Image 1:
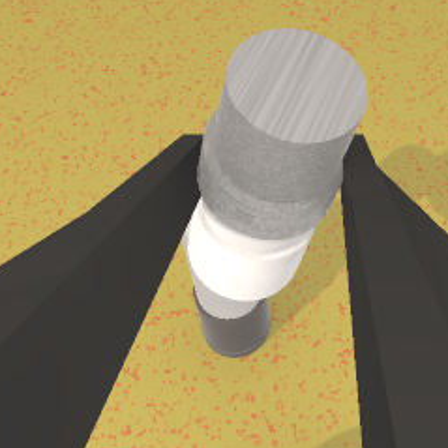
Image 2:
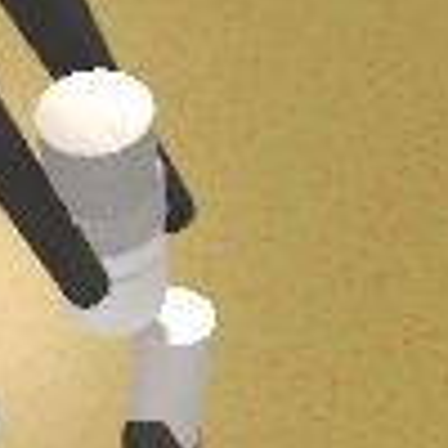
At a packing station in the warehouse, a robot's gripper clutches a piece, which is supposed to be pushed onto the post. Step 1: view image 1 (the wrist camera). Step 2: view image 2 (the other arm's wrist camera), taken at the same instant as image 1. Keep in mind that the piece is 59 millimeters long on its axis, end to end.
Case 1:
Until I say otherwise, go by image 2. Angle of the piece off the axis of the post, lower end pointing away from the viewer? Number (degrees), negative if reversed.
10

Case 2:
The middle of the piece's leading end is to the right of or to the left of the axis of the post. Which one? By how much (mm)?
Left, 14.9 mm

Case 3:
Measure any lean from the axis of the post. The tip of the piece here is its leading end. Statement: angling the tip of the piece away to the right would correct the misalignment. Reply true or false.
false

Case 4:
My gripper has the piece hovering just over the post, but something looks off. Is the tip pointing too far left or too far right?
Too far right.
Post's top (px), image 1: (215, 208)
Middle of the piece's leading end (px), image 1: (244, 246)
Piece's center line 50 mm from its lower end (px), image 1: (286, 116)
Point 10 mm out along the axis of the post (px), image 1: (211, 186)
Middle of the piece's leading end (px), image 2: (114, 293)
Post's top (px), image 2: (175, 315)
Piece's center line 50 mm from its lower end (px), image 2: (97, 145)
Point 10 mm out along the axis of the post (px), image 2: (179, 284)
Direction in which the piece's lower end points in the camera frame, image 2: [0.12, 0.59, 0.80]
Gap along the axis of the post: 5.4 mm
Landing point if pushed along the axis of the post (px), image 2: (113, 310)
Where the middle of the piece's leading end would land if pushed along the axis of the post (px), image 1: (246, 257)
